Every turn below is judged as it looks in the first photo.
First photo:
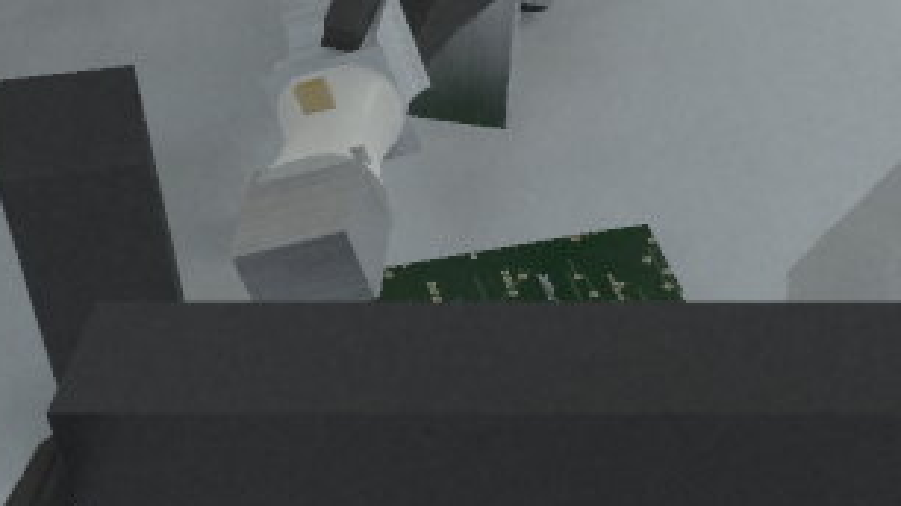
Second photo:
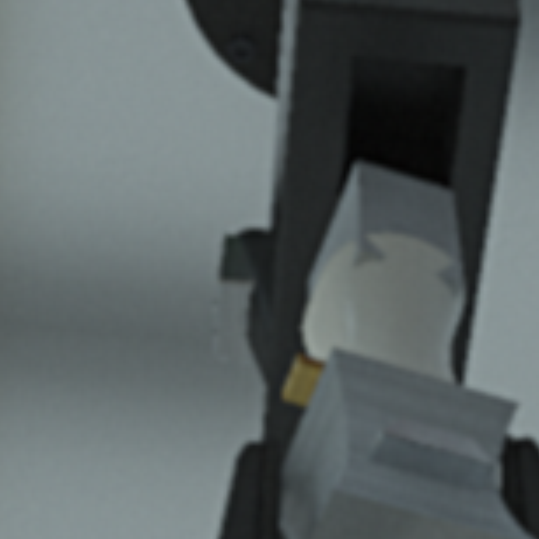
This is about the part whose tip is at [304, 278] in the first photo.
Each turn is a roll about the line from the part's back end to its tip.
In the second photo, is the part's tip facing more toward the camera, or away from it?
Away
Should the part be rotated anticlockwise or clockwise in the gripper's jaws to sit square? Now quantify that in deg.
21° clockwise
